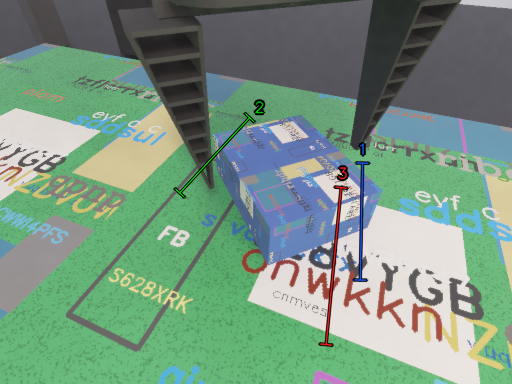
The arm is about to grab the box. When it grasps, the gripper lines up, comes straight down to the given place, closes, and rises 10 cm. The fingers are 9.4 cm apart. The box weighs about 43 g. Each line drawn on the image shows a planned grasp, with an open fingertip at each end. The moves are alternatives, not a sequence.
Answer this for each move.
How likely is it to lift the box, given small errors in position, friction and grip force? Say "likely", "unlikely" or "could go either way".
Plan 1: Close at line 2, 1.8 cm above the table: unlikely
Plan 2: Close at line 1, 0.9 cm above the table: unlikely
